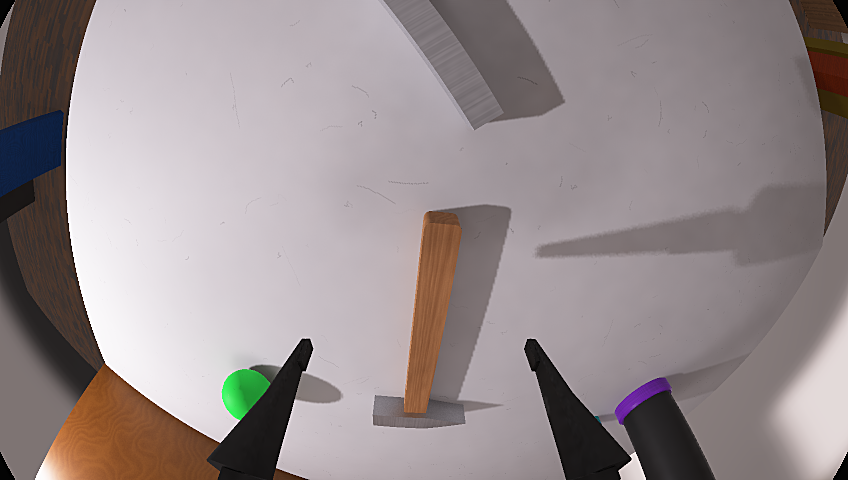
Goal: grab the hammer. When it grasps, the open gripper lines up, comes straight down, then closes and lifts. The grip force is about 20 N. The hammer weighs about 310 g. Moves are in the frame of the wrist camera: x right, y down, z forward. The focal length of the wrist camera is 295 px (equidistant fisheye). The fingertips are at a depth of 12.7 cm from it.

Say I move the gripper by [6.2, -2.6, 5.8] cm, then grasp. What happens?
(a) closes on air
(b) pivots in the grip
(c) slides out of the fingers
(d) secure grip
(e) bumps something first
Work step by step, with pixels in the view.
Open fingertips: [439, 275] and [581, 272]
Their height above the table: 0.4 cm
Way in: a finger hits the hammer at [440, 282].
Answer: e
